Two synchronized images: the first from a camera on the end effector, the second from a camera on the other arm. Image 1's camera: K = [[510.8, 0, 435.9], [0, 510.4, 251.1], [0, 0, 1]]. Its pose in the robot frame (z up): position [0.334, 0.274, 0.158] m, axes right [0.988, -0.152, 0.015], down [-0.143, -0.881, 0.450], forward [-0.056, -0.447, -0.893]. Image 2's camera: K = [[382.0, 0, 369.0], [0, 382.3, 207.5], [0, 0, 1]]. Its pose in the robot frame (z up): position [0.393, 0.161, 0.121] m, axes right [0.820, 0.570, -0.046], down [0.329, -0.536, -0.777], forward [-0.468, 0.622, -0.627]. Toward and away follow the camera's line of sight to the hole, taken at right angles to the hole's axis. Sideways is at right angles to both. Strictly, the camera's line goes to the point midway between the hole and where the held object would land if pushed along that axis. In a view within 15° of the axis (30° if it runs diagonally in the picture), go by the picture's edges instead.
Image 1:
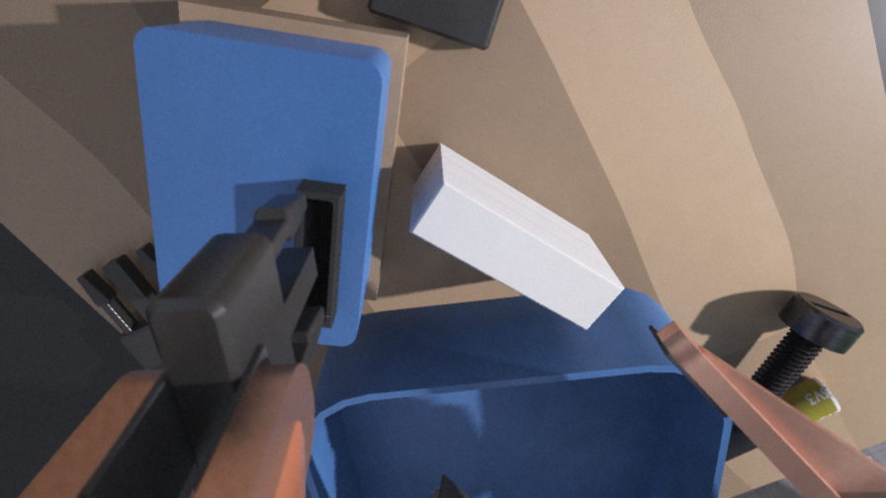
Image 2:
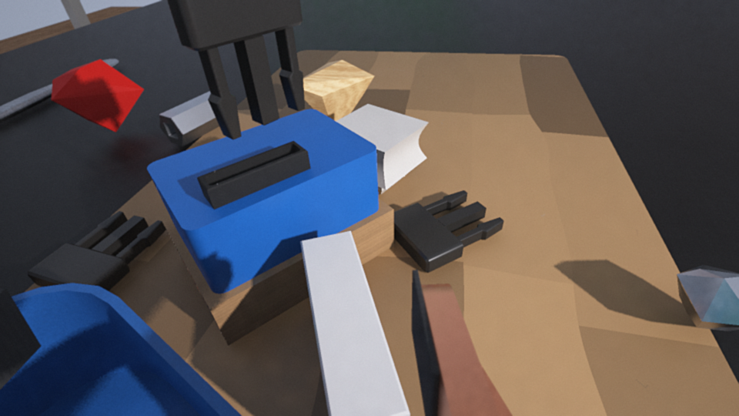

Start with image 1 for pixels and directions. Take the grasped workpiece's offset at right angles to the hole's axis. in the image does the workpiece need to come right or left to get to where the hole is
right
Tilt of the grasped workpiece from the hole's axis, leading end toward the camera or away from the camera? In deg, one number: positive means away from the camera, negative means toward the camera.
1
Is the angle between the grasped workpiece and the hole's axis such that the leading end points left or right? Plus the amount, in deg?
Right, 1°
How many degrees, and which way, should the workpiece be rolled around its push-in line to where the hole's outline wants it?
11° clockwise.
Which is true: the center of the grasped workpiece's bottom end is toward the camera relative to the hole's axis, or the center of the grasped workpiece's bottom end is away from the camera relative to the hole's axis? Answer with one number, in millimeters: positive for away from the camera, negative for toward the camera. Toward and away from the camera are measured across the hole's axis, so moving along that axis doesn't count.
-6.9
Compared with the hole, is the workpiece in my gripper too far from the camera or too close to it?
It's too close to the camera.
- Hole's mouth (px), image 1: (314, 264)
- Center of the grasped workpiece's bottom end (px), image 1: (301, 260)
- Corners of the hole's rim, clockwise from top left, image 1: (302, 197), (333, 201), (325, 323), (297, 320)
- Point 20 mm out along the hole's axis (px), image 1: (293, 314)
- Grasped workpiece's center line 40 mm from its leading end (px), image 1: (227, 403)
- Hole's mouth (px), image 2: (254, 162)
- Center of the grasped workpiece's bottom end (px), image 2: (266, 120)
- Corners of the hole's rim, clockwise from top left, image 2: (202, 176), (292, 142), (301, 150), (209, 186)
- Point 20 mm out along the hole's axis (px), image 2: (237, 103)
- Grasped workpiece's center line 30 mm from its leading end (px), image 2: (243, 14)
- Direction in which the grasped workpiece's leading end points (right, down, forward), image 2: [0.04, 0.79, 0.61]
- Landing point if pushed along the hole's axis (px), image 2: (274, 154)
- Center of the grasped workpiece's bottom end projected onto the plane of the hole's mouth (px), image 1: (313, 234)
